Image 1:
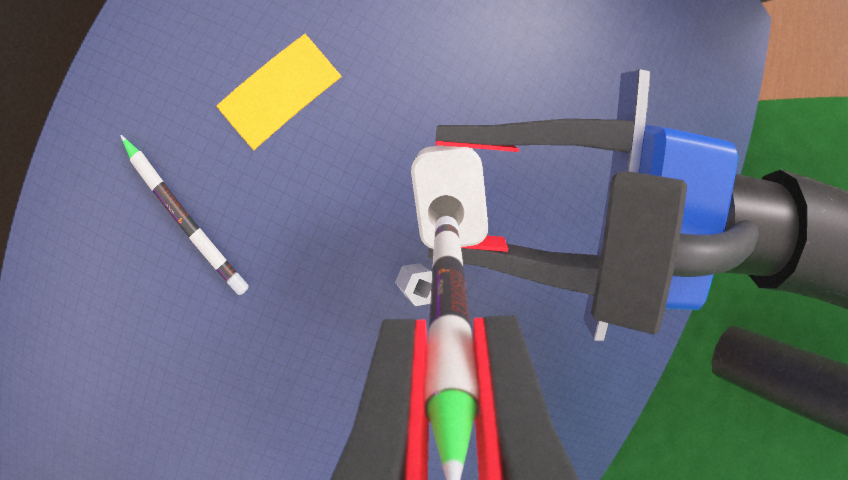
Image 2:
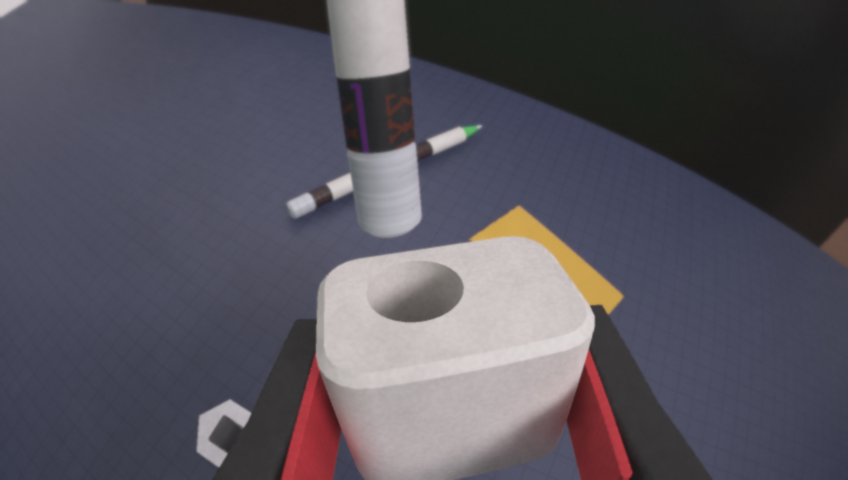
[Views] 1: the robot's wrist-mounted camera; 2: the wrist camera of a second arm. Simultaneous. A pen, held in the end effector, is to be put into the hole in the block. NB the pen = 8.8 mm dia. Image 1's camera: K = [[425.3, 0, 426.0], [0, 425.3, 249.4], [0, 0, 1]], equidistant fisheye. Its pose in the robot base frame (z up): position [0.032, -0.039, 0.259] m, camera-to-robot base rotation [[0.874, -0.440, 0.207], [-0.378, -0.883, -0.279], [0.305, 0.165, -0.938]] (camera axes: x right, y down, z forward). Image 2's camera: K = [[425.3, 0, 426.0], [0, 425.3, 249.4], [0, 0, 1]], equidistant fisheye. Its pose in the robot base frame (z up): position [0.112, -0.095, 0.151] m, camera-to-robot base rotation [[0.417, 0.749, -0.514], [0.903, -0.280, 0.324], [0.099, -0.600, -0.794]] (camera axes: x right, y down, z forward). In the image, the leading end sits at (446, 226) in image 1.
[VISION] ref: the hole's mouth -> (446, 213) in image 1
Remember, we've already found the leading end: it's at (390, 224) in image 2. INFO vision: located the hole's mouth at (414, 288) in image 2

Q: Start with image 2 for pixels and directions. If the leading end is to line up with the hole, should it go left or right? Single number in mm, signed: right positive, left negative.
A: 2.5
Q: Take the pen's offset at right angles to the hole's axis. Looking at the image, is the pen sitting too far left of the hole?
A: Yes
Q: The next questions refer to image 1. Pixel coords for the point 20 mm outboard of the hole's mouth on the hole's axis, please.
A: (446, 225)
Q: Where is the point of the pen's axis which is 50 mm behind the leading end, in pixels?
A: (448, 274)
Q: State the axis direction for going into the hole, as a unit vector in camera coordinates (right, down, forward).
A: [0.03, -0.31, 0.95]
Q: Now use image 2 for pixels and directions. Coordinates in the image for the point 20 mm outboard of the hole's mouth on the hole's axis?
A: (403, 169)
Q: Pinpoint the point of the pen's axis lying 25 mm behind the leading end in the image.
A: (369, 42)
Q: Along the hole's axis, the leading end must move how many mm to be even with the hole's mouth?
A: 11.8 mm
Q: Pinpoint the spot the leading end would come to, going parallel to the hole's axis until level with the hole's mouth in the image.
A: (398, 290)
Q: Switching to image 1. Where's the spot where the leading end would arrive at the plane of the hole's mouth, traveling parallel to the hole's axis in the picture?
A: (446, 219)
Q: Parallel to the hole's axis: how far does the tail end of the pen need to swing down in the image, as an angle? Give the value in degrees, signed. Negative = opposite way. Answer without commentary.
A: 0
